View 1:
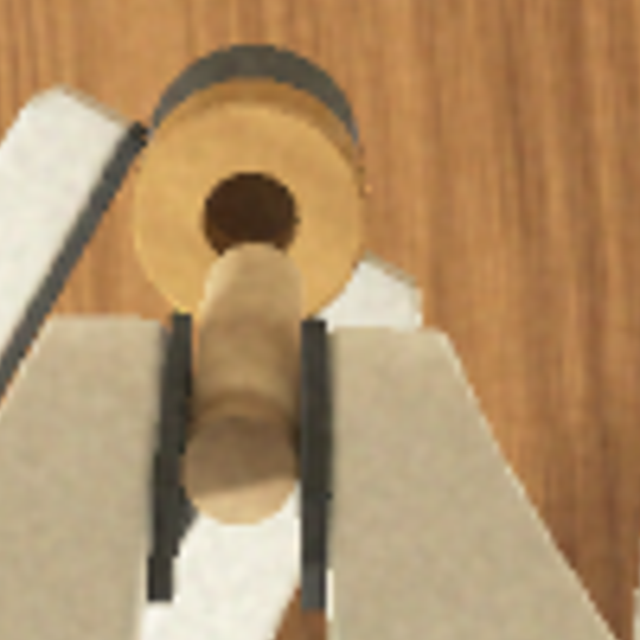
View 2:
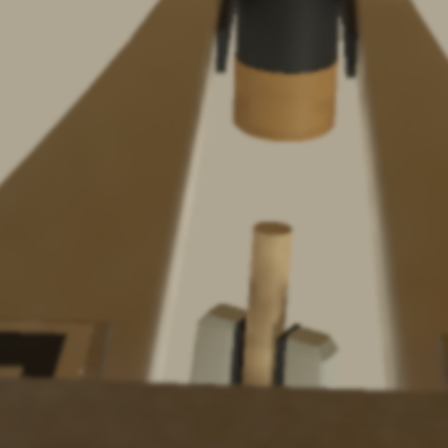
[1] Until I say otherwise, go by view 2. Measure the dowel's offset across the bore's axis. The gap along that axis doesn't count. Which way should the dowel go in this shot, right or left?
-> It should go right.

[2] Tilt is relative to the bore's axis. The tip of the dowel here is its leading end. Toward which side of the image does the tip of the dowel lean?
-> Right

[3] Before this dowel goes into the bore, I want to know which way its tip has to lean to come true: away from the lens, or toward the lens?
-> Toward the lens

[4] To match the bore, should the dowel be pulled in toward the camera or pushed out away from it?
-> Pushed out

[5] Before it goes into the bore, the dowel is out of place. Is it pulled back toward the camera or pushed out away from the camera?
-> Pulled back
